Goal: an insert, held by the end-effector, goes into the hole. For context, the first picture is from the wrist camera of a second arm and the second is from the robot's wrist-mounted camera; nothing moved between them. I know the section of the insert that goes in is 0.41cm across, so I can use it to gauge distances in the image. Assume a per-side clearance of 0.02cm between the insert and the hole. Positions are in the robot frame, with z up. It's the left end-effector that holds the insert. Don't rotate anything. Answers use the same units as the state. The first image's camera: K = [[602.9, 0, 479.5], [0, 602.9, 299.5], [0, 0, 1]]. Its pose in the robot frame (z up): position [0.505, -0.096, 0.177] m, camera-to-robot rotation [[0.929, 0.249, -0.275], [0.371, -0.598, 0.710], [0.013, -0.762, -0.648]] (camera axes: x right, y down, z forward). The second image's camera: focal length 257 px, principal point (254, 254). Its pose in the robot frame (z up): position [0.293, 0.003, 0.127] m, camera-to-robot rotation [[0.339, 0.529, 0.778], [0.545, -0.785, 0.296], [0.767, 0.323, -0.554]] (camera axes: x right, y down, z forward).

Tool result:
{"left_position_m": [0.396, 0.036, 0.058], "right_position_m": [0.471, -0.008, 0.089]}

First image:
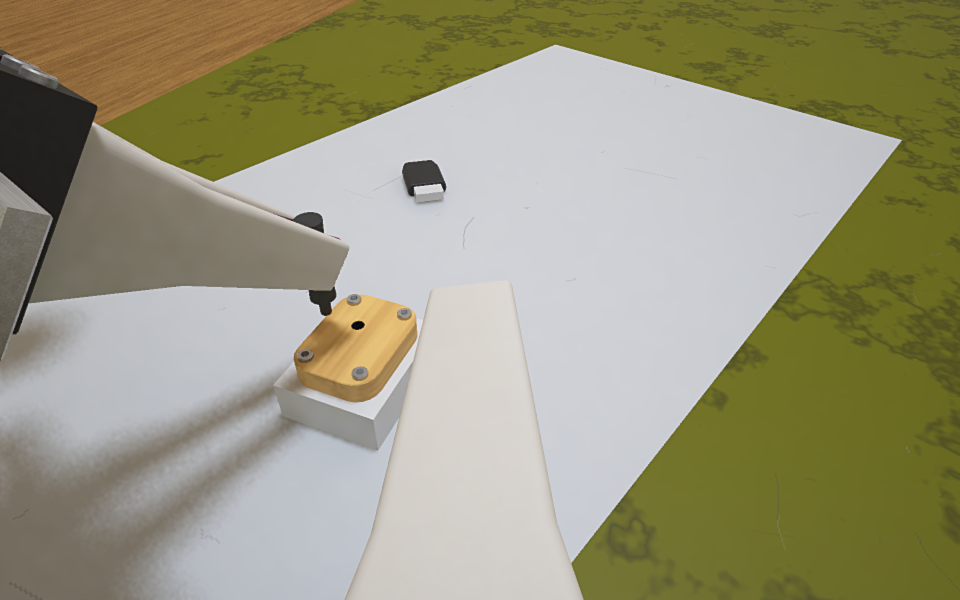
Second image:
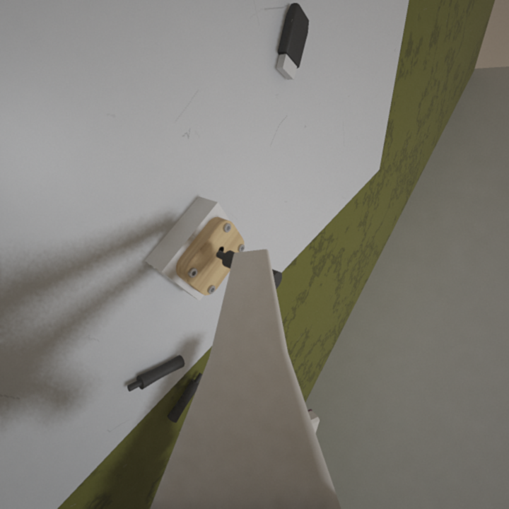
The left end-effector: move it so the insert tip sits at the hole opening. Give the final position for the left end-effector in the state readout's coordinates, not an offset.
[0.405, 0.041, 0.050]

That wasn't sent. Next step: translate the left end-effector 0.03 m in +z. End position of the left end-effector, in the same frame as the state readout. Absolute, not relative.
[0.396, 0.036, 0.088]
